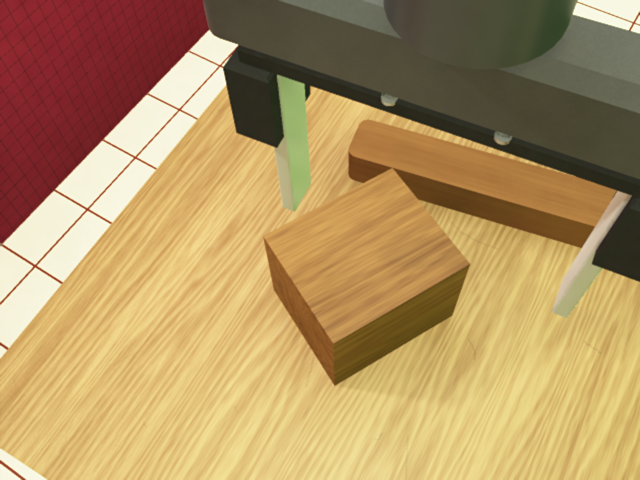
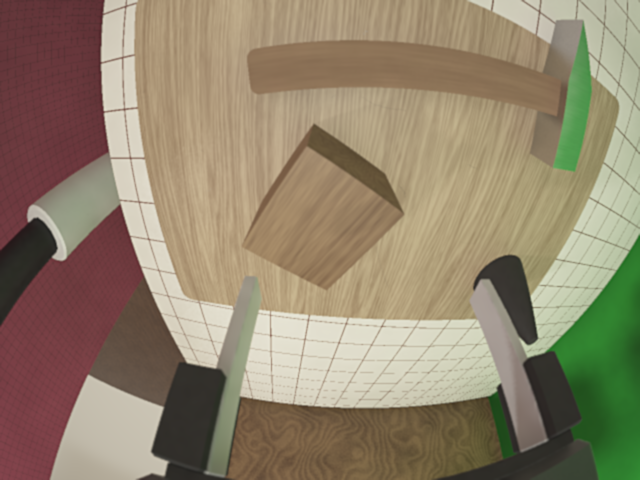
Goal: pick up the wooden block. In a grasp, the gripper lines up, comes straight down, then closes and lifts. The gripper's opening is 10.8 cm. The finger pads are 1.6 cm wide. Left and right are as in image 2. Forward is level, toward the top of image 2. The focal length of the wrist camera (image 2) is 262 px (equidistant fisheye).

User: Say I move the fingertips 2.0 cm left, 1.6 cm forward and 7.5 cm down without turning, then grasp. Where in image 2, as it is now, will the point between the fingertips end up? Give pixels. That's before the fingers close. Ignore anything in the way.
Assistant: [332, 188]

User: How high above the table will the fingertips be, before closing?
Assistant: 2.2 cm

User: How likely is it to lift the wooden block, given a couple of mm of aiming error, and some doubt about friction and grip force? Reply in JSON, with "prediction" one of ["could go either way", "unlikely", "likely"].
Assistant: {"prediction": "likely"}

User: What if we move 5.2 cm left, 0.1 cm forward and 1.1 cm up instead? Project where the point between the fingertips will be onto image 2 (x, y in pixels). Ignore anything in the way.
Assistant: [259, 306]

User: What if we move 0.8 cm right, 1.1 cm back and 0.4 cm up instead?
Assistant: [389, 312]

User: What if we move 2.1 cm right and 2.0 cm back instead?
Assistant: [408, 316]

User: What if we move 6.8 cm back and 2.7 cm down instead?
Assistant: [357, 327]
